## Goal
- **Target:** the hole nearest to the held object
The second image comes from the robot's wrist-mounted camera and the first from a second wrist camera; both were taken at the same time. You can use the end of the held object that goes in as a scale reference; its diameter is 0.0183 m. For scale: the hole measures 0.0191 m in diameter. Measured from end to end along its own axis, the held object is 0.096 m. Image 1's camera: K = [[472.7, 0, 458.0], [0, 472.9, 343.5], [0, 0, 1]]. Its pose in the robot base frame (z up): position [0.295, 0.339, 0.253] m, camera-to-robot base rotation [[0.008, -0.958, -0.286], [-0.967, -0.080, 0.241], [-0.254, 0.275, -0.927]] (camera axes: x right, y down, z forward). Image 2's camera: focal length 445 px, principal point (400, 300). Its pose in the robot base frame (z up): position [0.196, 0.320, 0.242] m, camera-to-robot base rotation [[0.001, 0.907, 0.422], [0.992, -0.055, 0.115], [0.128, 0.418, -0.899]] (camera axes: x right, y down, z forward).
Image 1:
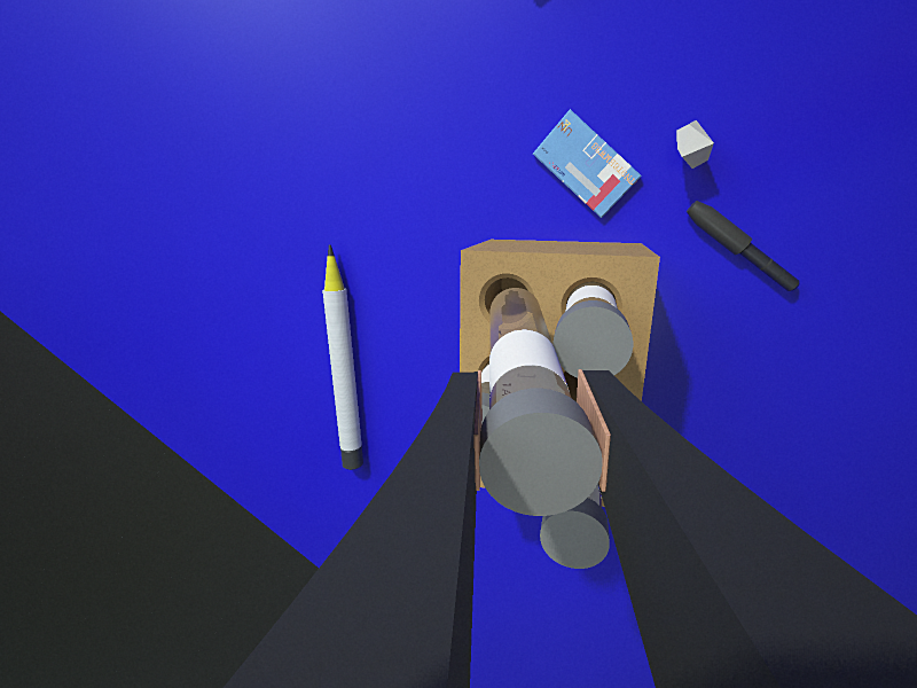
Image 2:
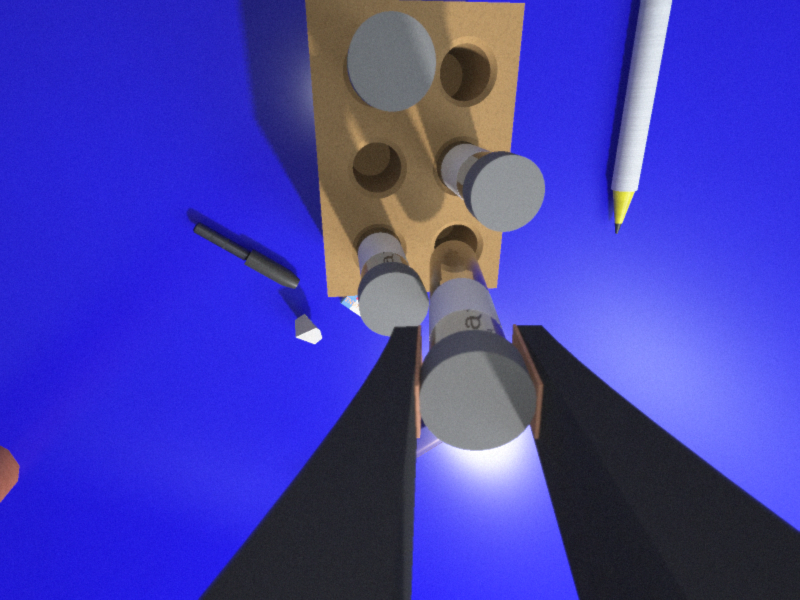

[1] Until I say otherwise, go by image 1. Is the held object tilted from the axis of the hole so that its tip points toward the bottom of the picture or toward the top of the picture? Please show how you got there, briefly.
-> Tip at (514, 311)
50 mm back along its center line: (523, 364)
If it were straight, that would be at (488, 350)
The difference has a component of 13.1 px toward the bottom of the picture
At about 3.51 px/mm, that's 13.1 / 3.51 = 3.7 mm
Its rear end leans asin(3.7 / 50) = 4° that way, so its tip points toward the top of the picture
=> up
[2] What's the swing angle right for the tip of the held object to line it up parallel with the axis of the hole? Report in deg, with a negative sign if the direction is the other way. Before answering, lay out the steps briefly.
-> Tip at (514, 311)
50 mm back along its center line: (523, 364)
If it were straight, that would be at (488, 350)
The difference has a component of 35.0 px right
At about 3.67 px/mm, that's 35.0 / 3.67 = 9.5 mm
Its rear end leans asin(9.5 / 50) = 11° that way, so its tip points left
=> 11
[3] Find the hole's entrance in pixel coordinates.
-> (506, 301)
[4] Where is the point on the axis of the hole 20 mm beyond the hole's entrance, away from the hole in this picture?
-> (497, 312)
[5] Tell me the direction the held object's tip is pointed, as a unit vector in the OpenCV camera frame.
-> [0.06, -0.35, 0.93]
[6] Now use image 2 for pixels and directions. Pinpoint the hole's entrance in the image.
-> (457, 247)
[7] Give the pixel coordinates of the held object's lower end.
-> (453, 262)
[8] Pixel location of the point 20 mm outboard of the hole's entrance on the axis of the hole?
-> (469, 263)
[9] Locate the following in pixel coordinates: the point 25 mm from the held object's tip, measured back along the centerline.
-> (456, 283)
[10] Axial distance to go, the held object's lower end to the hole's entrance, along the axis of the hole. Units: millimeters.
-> 17.7 mm
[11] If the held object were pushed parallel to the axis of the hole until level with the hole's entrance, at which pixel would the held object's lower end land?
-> (443, 248)
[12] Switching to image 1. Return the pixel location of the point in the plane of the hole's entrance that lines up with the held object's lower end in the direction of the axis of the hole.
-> (521, 302)
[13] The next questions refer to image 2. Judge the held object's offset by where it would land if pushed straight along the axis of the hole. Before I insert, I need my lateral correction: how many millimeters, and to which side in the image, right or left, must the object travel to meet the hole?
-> 5.9 mm, right
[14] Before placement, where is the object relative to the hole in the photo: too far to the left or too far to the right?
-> It's too far to the left.
